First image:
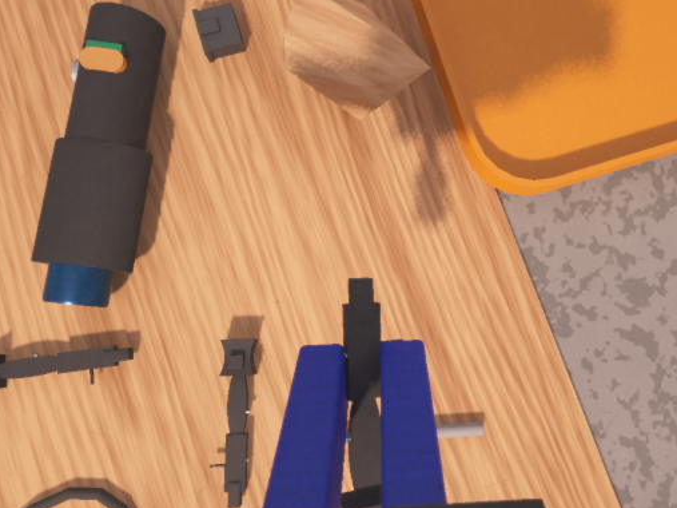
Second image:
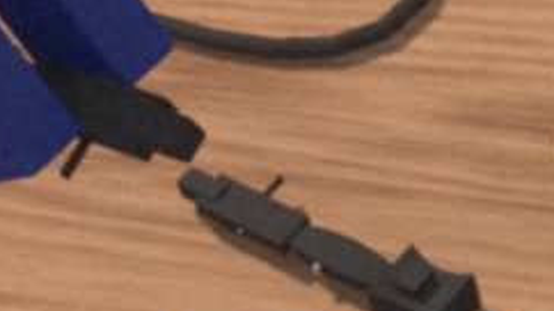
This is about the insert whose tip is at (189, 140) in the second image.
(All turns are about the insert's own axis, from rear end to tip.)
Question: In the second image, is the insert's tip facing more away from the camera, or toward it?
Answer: toward
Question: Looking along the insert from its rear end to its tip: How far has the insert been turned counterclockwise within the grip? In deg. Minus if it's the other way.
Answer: -21
